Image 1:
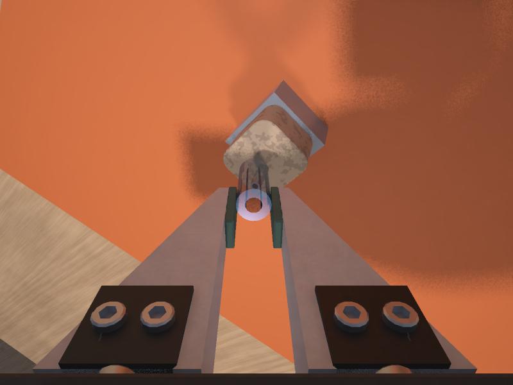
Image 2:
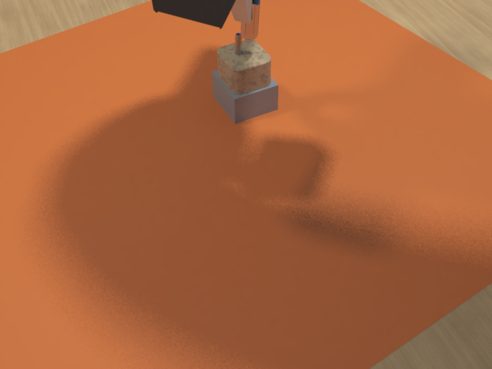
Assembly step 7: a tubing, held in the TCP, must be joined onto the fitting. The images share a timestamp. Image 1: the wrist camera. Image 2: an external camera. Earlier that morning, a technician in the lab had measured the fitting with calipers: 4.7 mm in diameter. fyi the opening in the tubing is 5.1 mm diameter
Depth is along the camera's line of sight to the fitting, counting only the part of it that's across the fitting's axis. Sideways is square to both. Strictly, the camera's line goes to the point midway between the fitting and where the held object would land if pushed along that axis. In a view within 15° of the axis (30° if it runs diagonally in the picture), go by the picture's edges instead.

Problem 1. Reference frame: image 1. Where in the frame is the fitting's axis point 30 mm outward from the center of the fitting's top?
(231, 234)

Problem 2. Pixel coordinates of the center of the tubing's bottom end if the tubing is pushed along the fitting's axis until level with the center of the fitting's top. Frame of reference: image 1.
(254, 169)

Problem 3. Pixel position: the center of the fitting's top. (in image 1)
(255, 186)

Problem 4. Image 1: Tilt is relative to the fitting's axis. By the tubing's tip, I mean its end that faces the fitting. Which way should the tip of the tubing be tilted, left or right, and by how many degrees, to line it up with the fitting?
Right, 10 degrees

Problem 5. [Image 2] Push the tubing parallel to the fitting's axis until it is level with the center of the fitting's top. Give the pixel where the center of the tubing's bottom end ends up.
(249, 36)

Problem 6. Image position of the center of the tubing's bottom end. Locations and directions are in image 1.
(253, 171)

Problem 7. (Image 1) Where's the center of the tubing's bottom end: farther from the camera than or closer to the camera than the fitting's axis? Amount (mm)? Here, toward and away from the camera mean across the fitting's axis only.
closer, 6.7 mm

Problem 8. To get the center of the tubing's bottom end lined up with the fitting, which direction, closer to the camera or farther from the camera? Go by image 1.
farther

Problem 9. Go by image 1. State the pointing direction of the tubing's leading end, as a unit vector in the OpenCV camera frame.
[0.00, -0.42, 0.91]

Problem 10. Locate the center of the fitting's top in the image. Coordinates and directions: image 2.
(238, 34)

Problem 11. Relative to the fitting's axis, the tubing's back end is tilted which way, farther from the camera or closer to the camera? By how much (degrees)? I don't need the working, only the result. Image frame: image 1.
closer, 14°

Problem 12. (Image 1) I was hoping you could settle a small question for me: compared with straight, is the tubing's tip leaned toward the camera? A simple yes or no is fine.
No

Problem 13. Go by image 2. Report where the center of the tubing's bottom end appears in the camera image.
(249, 33)

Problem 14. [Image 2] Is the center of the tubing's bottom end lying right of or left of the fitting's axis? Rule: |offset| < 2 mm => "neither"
right

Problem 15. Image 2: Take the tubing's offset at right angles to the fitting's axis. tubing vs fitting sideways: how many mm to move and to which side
6.9 mm, left
